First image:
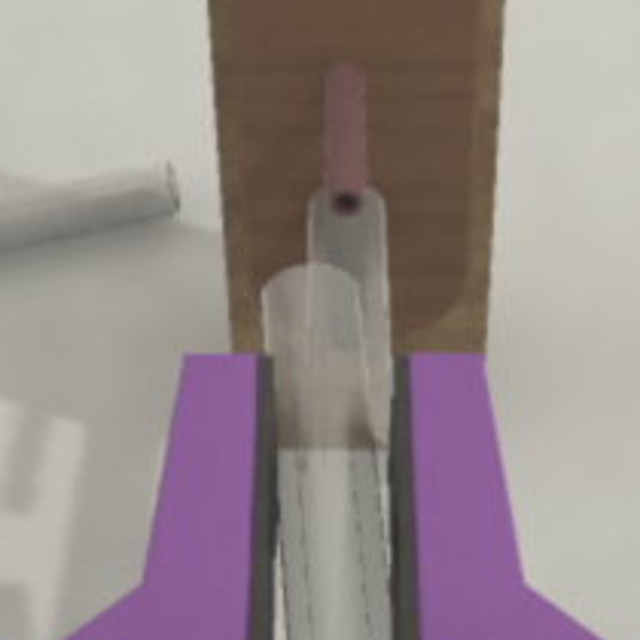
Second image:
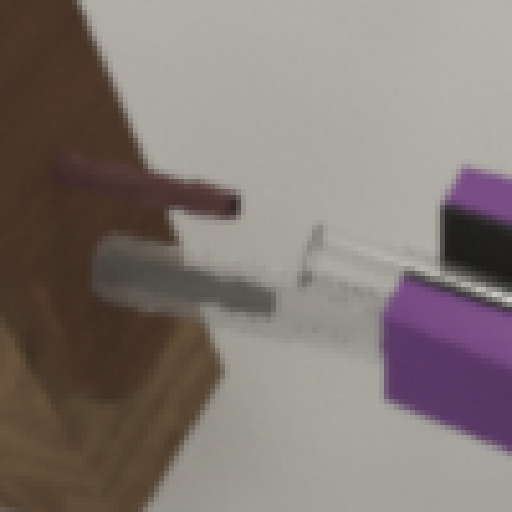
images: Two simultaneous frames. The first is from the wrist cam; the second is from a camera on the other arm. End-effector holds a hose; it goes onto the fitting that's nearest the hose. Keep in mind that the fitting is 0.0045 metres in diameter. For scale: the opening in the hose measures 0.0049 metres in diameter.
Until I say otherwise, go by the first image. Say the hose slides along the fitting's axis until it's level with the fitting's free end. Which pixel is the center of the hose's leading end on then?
(311, 217)
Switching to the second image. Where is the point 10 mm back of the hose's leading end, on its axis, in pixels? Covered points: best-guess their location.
(391, 282)
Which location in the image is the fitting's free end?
(234, 206)
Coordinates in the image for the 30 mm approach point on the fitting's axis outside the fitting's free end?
(460, 254)
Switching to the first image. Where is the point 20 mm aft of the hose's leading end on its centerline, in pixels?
(326, 476)
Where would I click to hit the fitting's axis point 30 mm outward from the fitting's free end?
(347, 410)
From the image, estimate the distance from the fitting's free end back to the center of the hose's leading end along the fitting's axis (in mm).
11.6 mm
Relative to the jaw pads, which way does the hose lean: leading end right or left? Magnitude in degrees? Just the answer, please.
Left, 5°
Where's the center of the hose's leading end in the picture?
(309, 290)
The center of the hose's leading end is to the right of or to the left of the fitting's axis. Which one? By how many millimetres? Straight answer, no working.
Left, 3.5 mm
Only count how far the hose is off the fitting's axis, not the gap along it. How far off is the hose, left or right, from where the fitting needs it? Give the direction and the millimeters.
3.5 mm left
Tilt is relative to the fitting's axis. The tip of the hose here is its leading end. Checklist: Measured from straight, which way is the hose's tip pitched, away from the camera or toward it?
The tip is pitched 16° toward the camera.
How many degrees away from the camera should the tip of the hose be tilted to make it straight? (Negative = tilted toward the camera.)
16°
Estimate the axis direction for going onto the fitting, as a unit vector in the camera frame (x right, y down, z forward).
[0.00, -0.59, 0.81]
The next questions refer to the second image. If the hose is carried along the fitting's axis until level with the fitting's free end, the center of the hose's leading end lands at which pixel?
(225, 236)
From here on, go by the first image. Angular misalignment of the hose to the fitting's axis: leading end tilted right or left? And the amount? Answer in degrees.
Left, 5°
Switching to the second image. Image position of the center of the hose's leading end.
(312, 255)
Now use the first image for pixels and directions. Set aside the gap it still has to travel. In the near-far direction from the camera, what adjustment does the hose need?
Move it nearer the camera.
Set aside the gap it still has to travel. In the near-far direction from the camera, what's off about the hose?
It's too far from the camera.
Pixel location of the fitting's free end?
(346, 203)
